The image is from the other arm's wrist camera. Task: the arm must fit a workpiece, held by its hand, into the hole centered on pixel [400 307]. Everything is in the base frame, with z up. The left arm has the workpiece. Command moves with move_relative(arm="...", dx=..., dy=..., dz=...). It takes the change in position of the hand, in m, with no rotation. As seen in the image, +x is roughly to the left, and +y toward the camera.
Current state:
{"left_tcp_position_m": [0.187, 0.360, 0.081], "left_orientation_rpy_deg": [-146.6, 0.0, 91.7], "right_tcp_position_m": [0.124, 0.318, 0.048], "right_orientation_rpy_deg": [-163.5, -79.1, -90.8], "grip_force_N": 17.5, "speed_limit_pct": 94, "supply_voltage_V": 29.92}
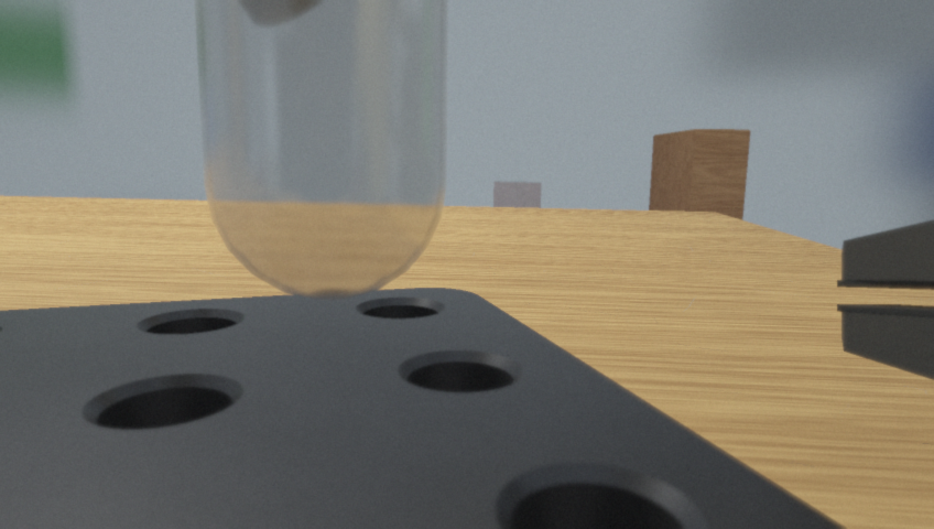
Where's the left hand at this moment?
[0.187, 0.360, 0.081]

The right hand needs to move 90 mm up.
move_relative(arm="right", dx=0.000, dy=0.000, dz=0.090)
